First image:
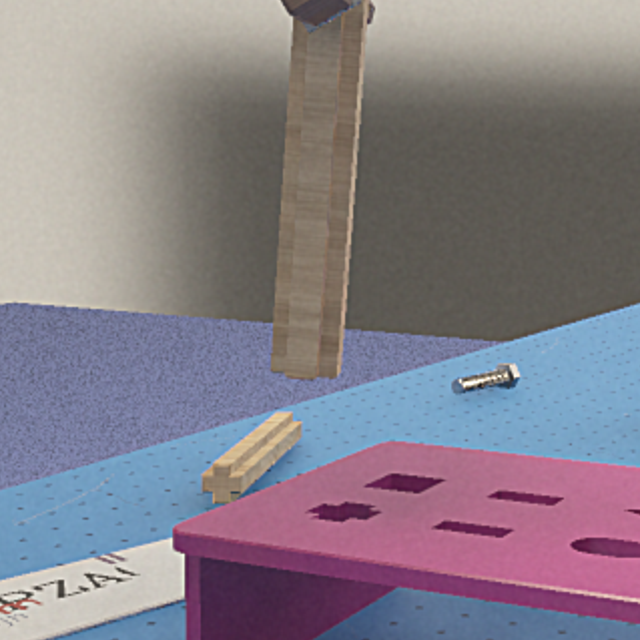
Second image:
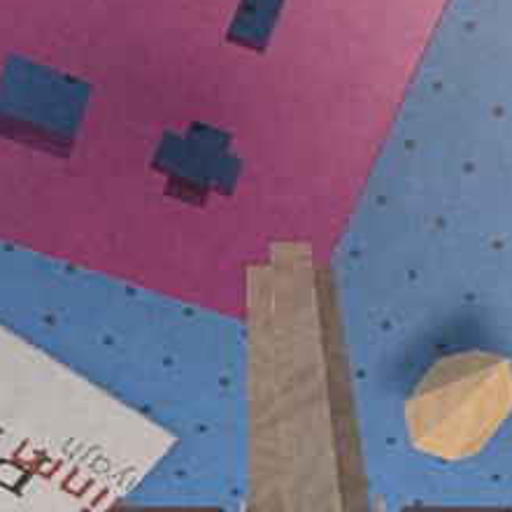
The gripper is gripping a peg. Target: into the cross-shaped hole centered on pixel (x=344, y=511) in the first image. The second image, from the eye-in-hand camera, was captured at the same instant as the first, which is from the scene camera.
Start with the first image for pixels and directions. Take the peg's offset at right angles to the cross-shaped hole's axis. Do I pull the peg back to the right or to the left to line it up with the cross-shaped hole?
right
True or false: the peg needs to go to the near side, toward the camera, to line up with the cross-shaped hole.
False
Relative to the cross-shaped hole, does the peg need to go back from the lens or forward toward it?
Back from the lens, 11.8 mm.
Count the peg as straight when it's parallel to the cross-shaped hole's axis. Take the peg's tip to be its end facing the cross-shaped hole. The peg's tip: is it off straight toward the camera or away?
Away, by 2°.
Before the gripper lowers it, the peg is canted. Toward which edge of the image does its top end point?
Right
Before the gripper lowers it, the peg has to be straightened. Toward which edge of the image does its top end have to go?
Left
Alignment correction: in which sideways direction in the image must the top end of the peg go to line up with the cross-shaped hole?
Left
